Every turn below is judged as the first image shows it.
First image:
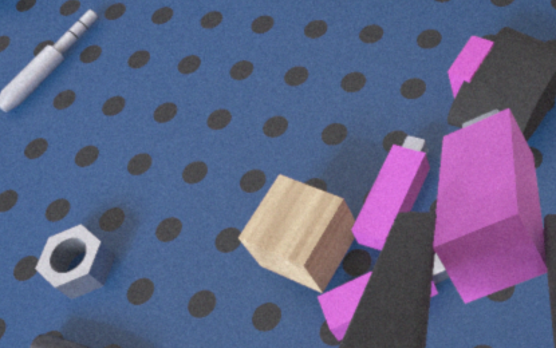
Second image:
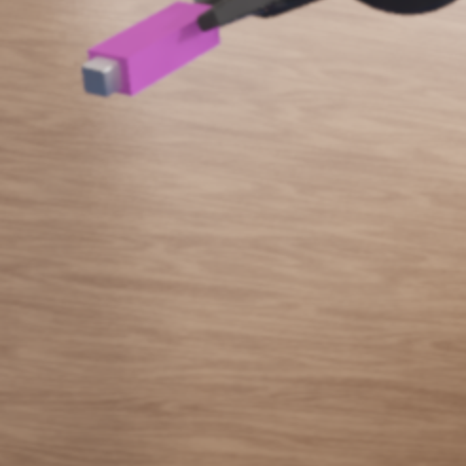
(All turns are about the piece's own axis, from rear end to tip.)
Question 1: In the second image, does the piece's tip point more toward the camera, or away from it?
Toward
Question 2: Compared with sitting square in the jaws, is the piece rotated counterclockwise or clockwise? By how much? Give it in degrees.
Counterclockwise, 26°
